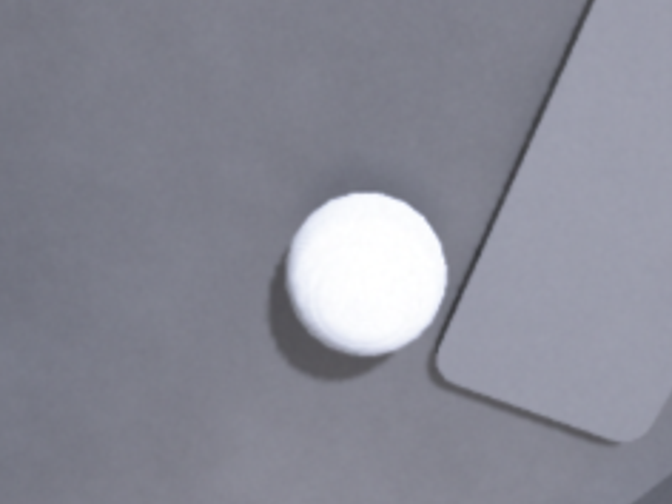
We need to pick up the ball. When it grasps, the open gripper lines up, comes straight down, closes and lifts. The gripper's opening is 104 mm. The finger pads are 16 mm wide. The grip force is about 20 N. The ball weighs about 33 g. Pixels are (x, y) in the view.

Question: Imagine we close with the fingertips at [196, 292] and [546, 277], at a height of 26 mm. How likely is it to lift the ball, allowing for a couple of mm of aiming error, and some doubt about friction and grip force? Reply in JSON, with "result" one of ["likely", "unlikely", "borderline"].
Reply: {"result": "likely"}
